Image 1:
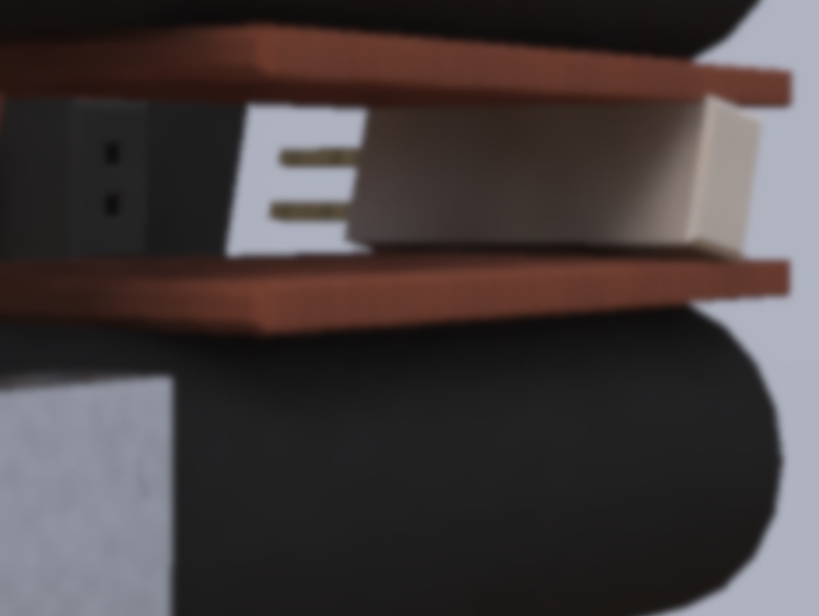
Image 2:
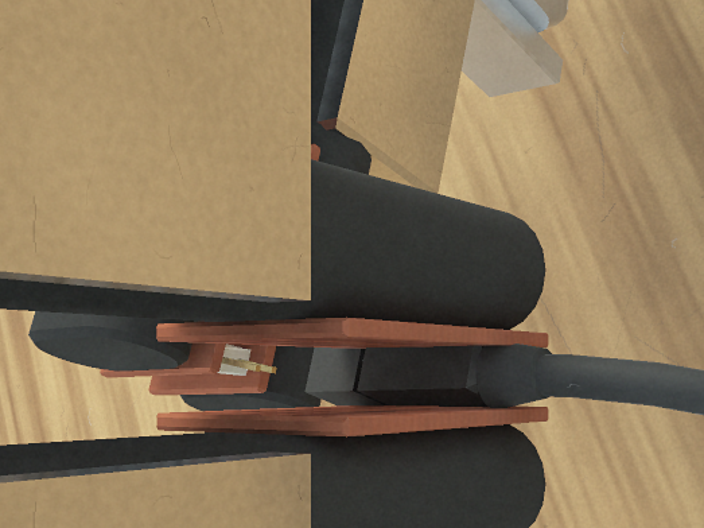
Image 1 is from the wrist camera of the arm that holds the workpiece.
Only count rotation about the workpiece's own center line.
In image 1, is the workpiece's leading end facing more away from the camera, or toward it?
away
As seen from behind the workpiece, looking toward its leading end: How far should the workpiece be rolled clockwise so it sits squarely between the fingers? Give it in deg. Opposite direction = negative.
-13
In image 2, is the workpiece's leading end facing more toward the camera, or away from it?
toward
